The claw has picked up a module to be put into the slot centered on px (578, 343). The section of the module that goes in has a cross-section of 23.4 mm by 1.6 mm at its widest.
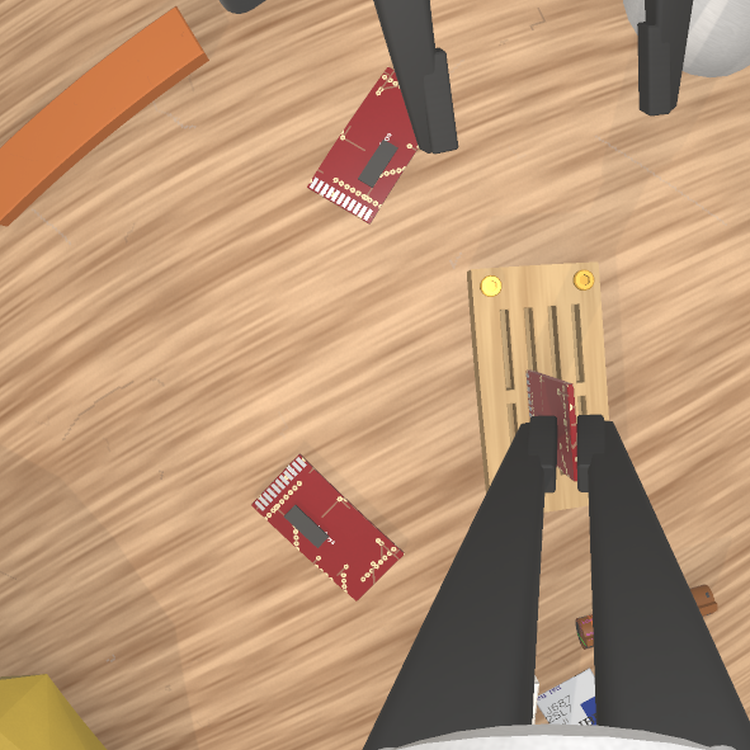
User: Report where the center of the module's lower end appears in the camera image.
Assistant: [531, 408]

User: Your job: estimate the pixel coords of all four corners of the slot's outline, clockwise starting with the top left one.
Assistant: [571, 304], [579, 304], [584, 382], [576, 382]

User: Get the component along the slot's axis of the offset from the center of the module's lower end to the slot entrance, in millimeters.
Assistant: 2.9

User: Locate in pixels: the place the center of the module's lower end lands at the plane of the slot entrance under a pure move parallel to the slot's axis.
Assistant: [529, 407]

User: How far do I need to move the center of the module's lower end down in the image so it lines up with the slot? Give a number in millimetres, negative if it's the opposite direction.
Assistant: -23.3

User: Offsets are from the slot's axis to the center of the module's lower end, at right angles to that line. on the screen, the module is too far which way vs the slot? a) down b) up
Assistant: a

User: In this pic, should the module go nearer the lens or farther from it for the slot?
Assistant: Farther

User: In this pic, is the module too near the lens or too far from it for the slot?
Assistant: Too near

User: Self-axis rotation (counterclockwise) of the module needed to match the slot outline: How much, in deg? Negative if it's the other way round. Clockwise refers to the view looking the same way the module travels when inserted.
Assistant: 0
